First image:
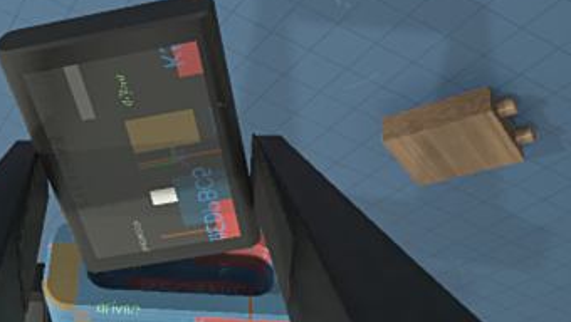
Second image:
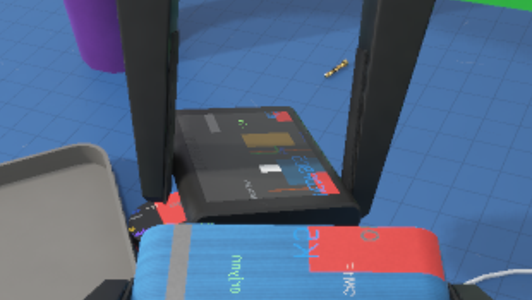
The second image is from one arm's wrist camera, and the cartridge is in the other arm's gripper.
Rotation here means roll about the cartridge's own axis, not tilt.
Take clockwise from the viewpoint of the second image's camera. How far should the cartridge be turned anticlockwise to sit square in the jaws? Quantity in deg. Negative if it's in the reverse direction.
-2.1

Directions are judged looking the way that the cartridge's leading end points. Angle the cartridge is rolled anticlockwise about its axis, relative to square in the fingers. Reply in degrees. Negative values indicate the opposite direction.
-2.1
